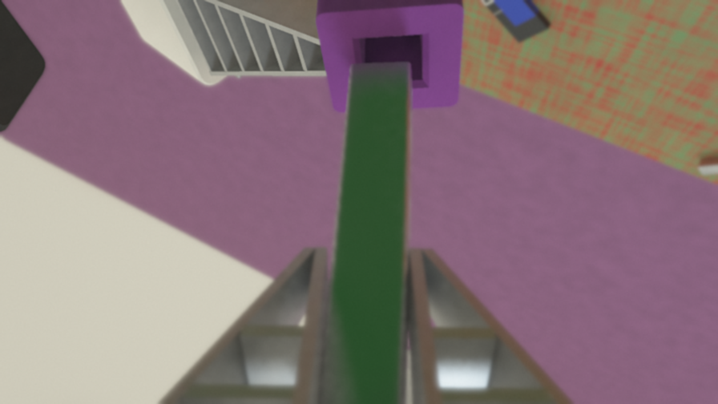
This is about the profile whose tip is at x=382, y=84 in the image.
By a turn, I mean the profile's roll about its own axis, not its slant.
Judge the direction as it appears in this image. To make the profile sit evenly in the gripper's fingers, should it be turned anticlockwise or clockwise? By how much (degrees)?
Clockwise, 6 deg

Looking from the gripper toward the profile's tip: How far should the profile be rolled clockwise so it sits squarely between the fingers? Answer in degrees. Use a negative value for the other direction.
6

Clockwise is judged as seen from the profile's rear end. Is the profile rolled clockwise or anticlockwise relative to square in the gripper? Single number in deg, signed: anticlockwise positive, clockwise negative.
6
